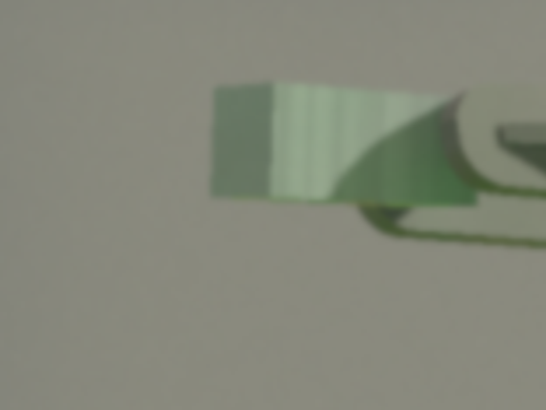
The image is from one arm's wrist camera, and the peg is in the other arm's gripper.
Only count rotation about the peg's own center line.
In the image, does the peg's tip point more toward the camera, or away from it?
Toward

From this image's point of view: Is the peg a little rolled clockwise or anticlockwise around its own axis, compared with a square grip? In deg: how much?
Clockwise, 16 degrees
